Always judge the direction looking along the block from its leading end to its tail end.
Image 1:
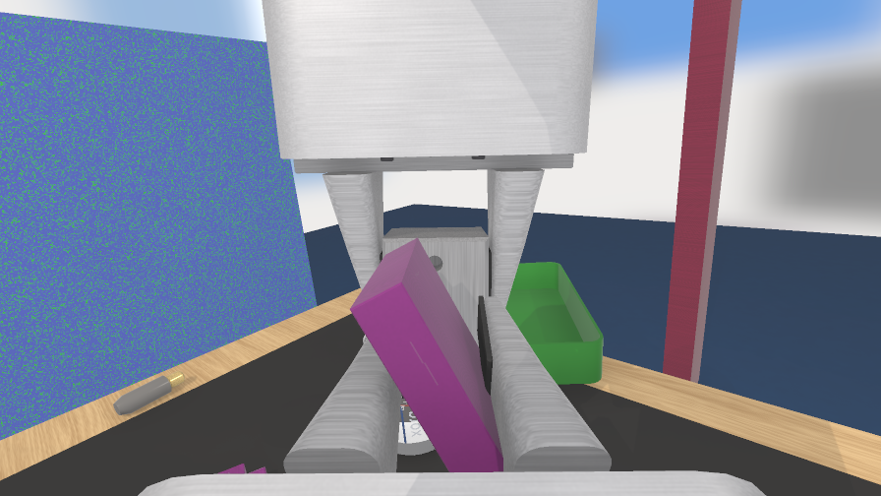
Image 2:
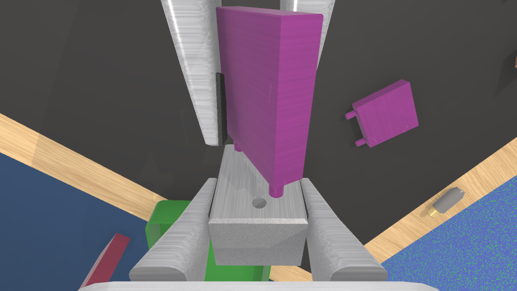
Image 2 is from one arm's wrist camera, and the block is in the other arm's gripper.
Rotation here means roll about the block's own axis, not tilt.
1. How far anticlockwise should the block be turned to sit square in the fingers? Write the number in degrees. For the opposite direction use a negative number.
28
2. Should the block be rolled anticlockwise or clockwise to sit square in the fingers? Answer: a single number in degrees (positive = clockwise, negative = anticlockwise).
-28
